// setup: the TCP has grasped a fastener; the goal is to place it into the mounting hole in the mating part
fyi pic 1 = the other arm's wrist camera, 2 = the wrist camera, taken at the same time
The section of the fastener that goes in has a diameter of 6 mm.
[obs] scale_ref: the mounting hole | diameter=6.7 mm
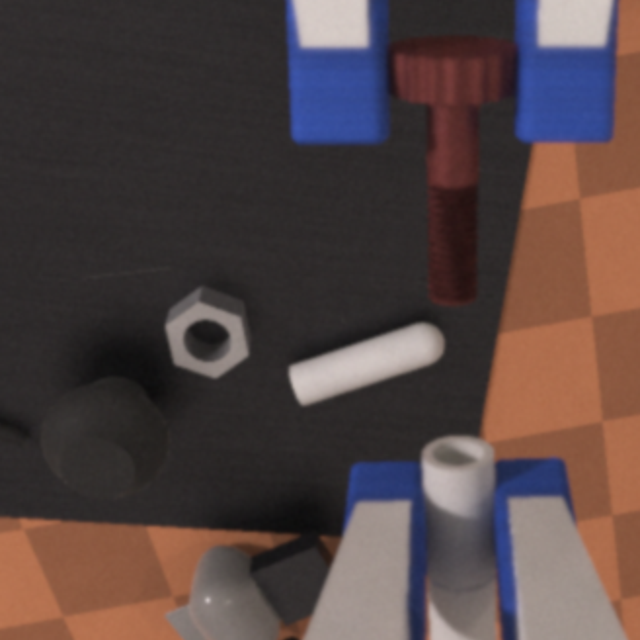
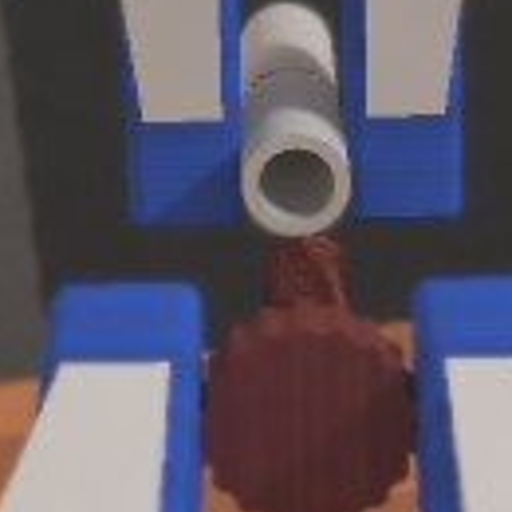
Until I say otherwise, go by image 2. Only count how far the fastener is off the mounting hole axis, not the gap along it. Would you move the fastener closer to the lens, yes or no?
No
